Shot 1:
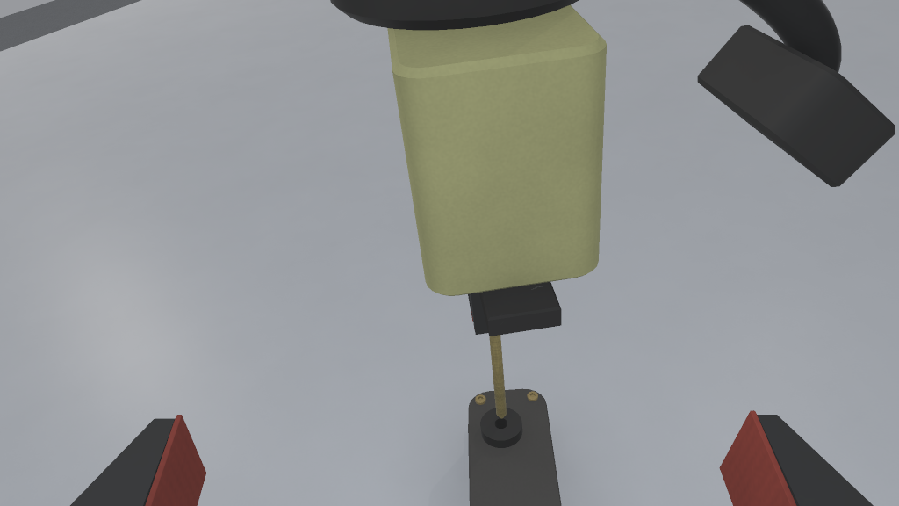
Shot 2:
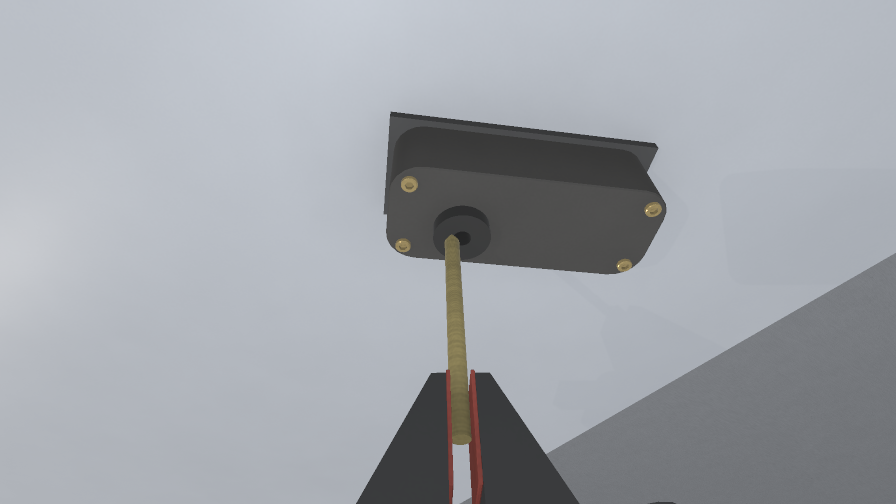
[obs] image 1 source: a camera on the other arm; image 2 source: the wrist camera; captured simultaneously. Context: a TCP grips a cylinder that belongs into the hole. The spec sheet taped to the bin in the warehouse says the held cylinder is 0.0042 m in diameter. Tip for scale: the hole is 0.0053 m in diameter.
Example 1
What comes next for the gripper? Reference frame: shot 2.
Shift the cylinder 3.0 mm right and 1.1 mm away from the camera. Then guide it straight in.
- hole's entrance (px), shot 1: (501, 423)
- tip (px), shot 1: (501, 417)
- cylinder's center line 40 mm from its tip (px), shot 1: (495, 346)
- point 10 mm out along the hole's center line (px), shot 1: (499, 407)
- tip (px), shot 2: (451, 236)
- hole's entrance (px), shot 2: (462, 238)
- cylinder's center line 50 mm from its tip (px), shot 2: (458, 385)
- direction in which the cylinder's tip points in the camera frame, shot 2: [-0.02, -0.66, 0.75]
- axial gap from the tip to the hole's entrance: 0.2 mm
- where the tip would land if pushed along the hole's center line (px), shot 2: (451, 236)
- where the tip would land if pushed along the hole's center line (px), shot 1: (501, 417)
